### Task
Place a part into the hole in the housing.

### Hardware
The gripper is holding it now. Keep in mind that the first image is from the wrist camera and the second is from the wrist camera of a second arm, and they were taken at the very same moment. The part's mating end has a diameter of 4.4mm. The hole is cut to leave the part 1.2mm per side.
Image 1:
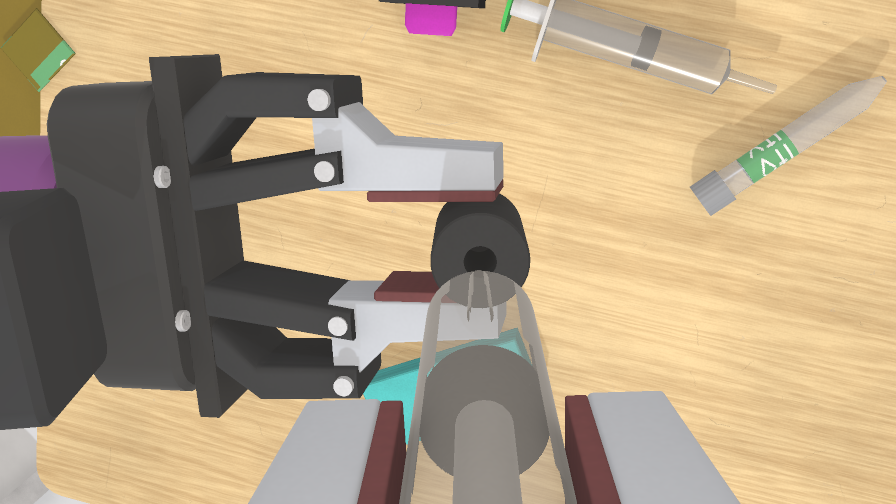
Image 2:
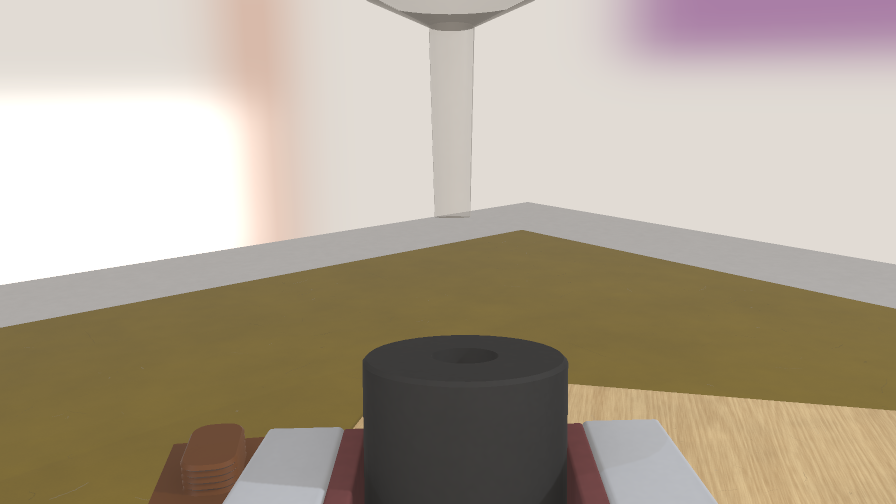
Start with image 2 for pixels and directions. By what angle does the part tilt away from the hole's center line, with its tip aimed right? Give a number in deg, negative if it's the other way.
0
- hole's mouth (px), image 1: [480, 262]
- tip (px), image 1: [478, 278]
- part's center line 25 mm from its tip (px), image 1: [480, 331]
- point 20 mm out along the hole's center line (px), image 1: [481, 296]
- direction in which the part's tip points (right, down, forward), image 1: [0.03, -0.29, 0.96]
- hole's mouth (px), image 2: [464, 355]
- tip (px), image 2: [452, 217]
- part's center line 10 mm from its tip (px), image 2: [452, 113]
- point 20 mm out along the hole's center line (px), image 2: [464, 154]
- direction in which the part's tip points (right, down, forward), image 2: [0.01, 1.00, 0.10]
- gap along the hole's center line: 13.9 mm
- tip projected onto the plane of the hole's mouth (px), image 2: [453, 356]
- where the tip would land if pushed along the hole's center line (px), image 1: [478, 256]
